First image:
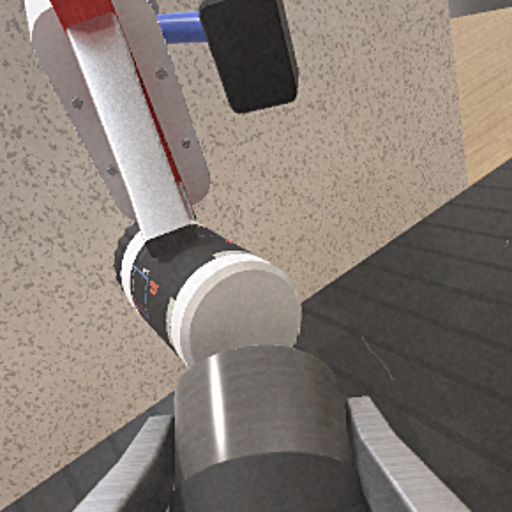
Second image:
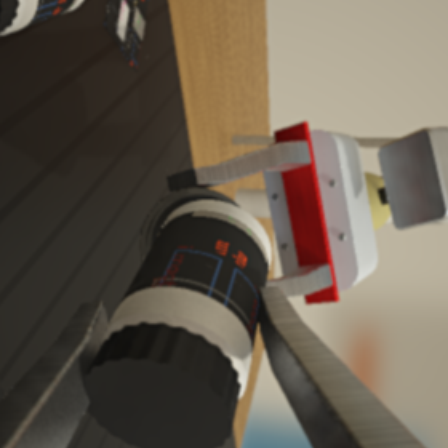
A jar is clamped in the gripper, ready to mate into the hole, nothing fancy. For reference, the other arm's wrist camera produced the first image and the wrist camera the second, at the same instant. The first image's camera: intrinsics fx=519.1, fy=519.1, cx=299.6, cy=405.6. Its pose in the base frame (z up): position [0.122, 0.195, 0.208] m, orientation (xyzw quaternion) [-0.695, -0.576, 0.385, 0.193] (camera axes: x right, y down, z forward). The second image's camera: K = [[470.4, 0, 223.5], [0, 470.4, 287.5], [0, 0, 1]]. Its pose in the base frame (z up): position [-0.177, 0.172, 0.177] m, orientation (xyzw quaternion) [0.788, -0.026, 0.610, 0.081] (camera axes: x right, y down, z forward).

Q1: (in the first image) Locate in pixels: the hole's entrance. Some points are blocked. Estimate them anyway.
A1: x=256, y=395

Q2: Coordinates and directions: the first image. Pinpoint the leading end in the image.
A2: x=247, y=330

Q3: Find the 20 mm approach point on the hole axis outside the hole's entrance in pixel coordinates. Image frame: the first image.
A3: x=251, y=342

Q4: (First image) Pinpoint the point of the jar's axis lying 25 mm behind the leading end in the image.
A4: x=213, y=303

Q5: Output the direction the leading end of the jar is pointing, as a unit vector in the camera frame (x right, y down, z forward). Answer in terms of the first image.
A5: [0.53, 0.47, -0.70]

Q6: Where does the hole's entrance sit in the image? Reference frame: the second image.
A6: x=197, y=246

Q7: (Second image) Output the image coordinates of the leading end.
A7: x=216, y=247

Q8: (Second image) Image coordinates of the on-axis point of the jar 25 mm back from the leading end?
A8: x=200, y=290

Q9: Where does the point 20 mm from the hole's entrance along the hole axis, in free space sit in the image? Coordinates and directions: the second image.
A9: x=197, y=250

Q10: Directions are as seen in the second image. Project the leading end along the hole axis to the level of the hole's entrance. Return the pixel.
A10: x=214, y=243

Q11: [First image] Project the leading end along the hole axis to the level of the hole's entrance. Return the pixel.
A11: x=253, y=382

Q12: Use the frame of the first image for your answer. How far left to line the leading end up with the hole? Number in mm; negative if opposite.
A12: -0.6

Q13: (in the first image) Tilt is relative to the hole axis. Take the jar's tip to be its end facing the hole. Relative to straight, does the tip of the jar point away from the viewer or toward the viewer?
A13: toward

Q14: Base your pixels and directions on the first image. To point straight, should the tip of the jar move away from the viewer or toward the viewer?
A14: away

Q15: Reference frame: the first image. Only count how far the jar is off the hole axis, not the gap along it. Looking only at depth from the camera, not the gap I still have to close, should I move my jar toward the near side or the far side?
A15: Toward the far side.

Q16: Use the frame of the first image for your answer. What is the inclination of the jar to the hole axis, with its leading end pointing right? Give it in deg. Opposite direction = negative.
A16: +25

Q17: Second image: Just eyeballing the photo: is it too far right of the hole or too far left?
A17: It's too far right.

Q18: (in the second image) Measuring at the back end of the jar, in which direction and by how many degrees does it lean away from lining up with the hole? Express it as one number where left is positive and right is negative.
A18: +14°

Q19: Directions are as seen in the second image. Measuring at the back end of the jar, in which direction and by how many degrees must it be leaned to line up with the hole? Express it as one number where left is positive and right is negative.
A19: -14°
